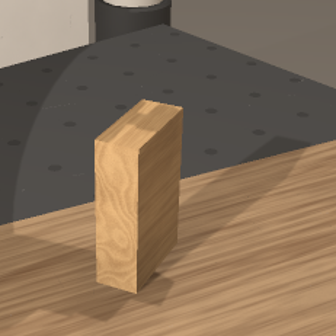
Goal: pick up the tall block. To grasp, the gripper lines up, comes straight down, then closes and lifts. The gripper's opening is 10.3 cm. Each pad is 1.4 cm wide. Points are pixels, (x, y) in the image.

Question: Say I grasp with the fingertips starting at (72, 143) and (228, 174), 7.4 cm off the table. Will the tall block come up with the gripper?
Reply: Yes.
